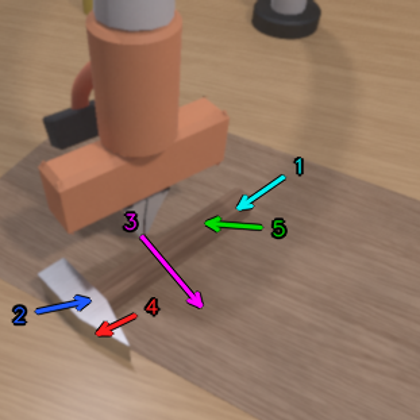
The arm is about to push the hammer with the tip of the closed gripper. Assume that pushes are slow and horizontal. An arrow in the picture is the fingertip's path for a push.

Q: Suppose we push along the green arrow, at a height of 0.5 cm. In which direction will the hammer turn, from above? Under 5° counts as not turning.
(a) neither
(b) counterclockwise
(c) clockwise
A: b
